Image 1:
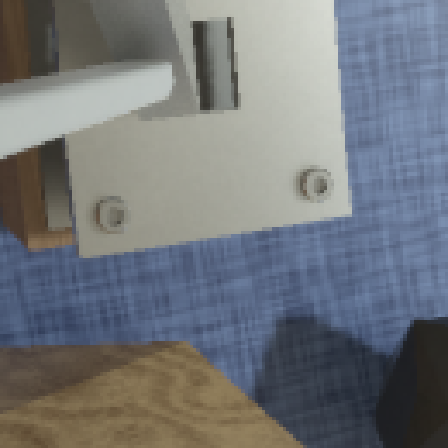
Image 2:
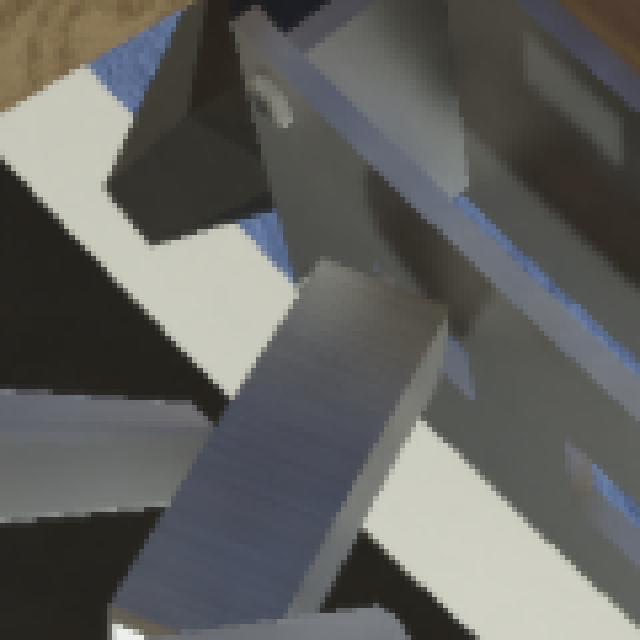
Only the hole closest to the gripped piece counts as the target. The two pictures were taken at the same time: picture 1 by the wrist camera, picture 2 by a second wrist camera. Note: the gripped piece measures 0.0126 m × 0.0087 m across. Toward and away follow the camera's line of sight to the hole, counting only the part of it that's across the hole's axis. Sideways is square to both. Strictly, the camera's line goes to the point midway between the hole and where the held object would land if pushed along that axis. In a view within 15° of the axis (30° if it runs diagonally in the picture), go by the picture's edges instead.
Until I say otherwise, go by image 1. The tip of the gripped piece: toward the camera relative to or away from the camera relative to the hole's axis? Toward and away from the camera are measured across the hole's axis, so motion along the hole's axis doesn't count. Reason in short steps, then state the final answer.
Image 1: tip at (166, 75), hole at (207, 66)
Image 2: tip at (383, 314), hole at (425, 333)
Let g be the gap along the axis, d the offset away from image 1's camera, and s the offset downward in image 1
s ≈ 3.1 mm
In image 1 it looks -5.2 mm out along the axis: 0.33 g + 0.94 d - 0.02 s = -5.2
In image 2 it looks 2.0 mm out along the axis: 0.96 g + 0.27 d + 0.02 s = 2.0
Solving: g = 3.9 mm, d = -6.9 mm
Answer: toward
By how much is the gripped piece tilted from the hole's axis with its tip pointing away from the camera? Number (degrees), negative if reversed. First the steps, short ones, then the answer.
Tip at (166, 75)
20 mm back along its center line: (148, 22)
If it were straight, that would be at (211, 92)
The difference has a component of 72.5 px toward the camera
At about 7.3 px/mm, that's 72.5 / 7.3 = 9.9 mm
Its rear end leans asin(9.9 / 20) = 30° that way, so its tip points away from the camera
Answer: 30
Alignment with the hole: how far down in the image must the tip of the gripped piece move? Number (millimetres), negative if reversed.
-3.1
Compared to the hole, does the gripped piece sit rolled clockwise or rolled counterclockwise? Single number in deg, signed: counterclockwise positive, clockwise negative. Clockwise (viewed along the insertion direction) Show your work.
Across its tip, its midline runs from (142, 78) to (191, 72)
Matched to the hole, that would run from (142, 78) to (190, 71)
So it's rolled about 2° clockwise
Answer: -2
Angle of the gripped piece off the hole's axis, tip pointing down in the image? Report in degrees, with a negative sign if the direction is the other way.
16
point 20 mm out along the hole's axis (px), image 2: (262, 473)
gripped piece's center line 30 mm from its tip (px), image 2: (251, 546)
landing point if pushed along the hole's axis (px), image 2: (416, 288)
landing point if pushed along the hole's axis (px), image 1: (159, 72)
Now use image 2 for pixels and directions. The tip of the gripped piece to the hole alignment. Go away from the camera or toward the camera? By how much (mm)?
away, 6.5 mm
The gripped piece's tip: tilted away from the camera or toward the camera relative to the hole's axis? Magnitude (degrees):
away, 32°
